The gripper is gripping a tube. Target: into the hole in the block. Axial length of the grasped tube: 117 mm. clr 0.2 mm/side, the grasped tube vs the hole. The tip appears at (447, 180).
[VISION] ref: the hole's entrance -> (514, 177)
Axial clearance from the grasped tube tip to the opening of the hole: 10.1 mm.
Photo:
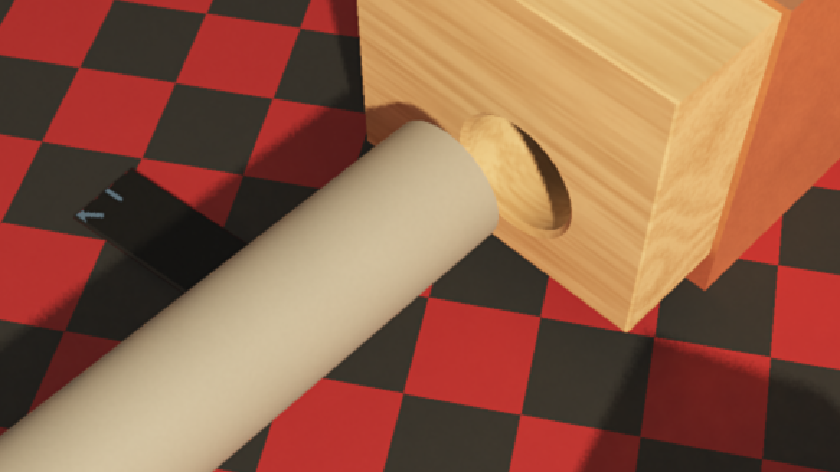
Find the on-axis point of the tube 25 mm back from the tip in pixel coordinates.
(333, 272)
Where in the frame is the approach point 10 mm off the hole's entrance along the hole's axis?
(472, 212)
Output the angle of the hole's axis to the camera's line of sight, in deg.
60
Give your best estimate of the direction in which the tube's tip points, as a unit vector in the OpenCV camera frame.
[0.69, -0.61, 0.40]
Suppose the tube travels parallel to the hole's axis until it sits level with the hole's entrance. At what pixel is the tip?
(490, 145)
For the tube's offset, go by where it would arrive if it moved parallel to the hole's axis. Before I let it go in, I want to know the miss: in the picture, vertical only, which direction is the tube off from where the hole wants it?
Up
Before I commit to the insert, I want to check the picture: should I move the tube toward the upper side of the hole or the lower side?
Move it toward the lower side in the picture.
